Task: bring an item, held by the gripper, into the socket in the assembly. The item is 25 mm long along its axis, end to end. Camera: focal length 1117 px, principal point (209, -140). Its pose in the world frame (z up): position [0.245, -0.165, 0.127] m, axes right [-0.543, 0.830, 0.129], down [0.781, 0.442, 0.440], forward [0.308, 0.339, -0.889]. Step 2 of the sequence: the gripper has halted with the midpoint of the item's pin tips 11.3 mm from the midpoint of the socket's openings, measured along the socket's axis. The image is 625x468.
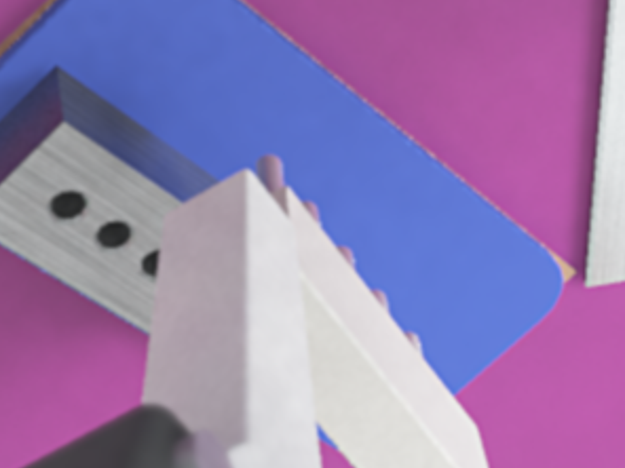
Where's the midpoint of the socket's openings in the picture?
(158, 265)

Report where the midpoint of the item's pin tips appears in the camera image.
(339, 256)

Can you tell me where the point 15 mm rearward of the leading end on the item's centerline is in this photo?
(354, 347)

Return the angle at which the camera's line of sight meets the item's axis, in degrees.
40

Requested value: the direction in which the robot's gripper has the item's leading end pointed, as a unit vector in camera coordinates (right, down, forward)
[0.00, -0.34, 0.94]

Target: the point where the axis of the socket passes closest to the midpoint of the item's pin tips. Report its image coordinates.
(172, 330)

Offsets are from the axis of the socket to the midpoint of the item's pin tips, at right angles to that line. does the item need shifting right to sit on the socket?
no

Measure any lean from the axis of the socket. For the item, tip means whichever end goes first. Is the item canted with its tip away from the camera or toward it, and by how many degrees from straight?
Tip away from the camera, 5°

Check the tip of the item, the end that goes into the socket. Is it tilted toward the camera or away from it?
Away from it

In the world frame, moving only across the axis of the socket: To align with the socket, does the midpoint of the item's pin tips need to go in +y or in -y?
-y

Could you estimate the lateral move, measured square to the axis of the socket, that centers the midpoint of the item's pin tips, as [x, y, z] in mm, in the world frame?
[17.8, -13.4, 1.9]

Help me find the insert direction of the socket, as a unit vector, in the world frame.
[0.09, -0.02, -1.00]

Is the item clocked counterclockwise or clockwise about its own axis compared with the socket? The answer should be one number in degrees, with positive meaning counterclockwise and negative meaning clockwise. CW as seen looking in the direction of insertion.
-11

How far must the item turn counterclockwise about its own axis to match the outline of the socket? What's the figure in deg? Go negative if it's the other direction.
11

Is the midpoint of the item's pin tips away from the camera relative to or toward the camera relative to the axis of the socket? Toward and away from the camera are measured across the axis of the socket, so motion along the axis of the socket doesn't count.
Toward

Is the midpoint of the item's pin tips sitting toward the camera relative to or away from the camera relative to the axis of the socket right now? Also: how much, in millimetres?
2 mm toward

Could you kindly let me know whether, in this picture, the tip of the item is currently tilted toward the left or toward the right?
The tip is tilted toward the right.

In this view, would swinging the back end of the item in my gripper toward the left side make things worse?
Yes
